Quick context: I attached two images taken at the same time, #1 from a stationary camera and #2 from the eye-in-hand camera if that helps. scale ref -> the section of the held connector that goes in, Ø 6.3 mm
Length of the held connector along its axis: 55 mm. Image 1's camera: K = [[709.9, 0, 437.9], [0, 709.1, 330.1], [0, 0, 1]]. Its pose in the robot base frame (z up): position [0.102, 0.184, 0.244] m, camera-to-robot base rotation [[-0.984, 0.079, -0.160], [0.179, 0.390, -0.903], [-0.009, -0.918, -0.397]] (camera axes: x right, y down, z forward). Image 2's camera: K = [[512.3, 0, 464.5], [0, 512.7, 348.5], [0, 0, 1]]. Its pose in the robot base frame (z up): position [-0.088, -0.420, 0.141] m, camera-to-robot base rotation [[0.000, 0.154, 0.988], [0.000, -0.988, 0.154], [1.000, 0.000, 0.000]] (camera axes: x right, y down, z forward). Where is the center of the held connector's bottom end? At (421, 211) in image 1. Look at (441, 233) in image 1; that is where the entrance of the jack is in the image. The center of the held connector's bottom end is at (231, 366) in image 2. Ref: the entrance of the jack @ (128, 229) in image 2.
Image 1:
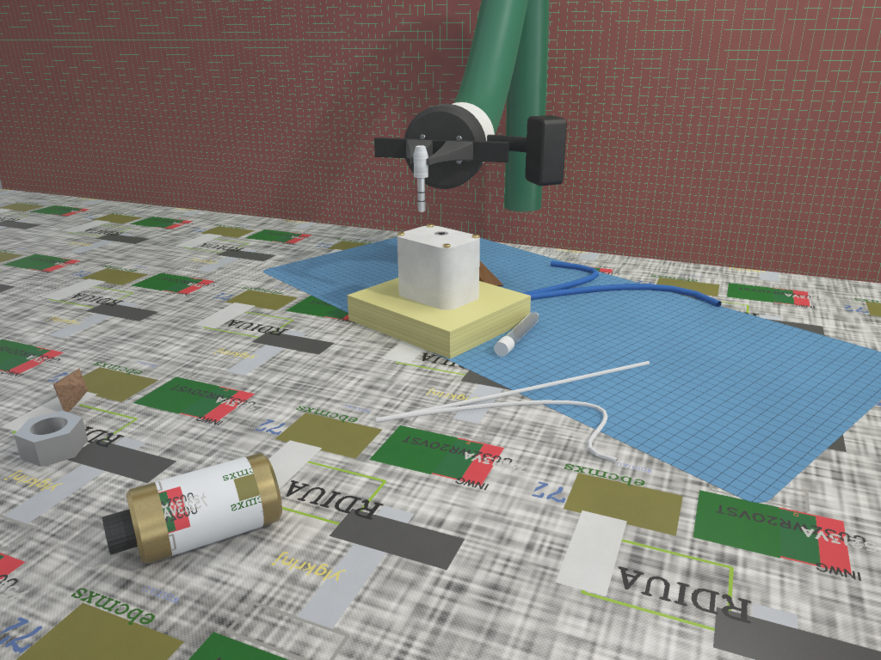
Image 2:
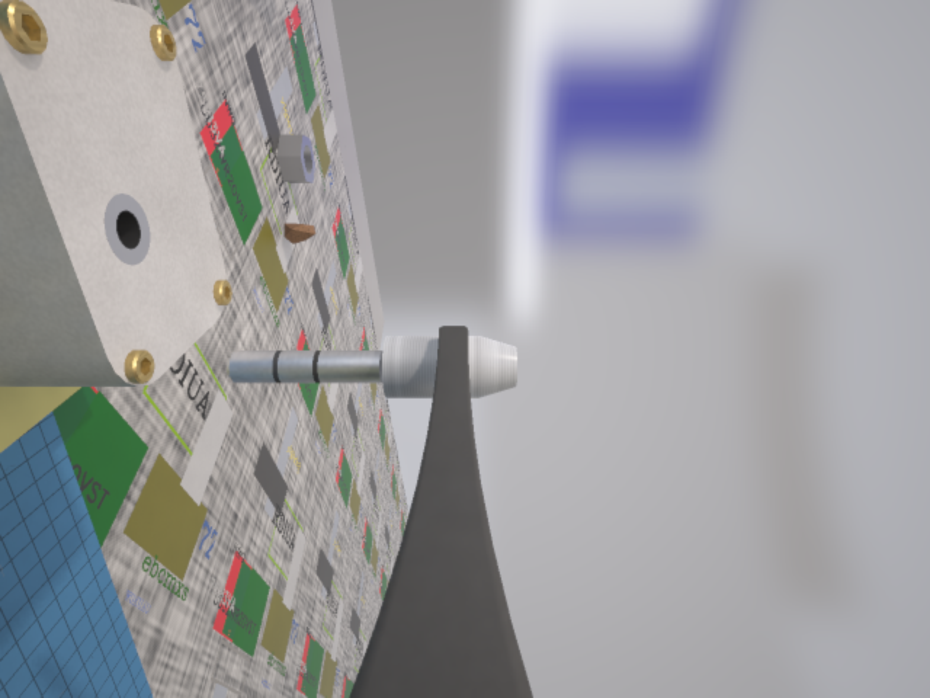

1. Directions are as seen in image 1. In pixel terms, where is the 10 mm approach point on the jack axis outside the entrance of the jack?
(441, 221)
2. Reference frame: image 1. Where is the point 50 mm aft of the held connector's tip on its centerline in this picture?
(420, 152)
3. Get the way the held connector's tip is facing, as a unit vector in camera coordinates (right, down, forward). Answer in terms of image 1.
[0.01, 0.92, 0.40]
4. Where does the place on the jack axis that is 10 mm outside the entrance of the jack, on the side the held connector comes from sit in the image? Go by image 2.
(185, 229)
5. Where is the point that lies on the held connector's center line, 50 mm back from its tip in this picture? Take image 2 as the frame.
(490, 366)
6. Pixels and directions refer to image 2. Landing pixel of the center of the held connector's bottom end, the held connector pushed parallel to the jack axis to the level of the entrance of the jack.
(160, 366)
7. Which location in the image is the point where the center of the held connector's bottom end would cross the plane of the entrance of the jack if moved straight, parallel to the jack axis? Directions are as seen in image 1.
(421, 227)
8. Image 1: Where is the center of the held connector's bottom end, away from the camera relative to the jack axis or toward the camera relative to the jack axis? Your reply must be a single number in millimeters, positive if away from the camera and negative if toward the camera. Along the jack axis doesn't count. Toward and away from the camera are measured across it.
20.1
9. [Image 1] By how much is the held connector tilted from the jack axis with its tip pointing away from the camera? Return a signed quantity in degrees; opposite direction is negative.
0
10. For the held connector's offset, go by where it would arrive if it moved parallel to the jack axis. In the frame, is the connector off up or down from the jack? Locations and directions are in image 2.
down
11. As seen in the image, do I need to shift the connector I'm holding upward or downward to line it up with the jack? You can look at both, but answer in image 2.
upward
